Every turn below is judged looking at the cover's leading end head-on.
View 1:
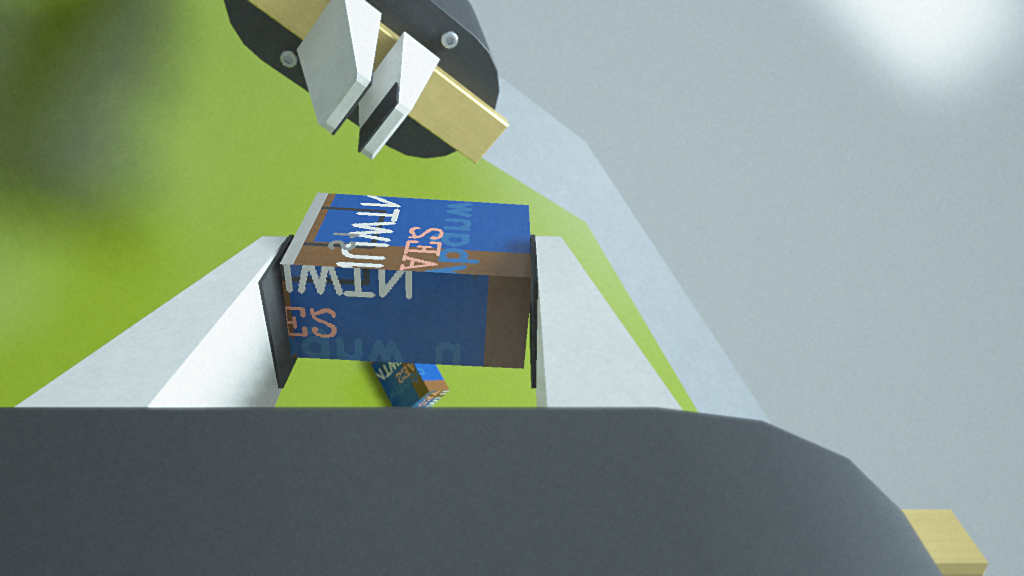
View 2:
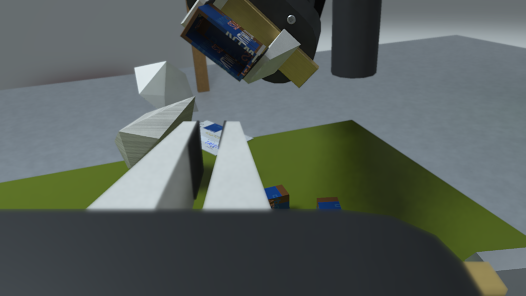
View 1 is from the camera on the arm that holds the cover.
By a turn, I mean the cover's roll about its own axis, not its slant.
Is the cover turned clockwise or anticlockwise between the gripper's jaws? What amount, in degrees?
4 degrees anticlockwise

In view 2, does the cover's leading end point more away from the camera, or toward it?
toward

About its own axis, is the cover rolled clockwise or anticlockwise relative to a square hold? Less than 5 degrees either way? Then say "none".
none
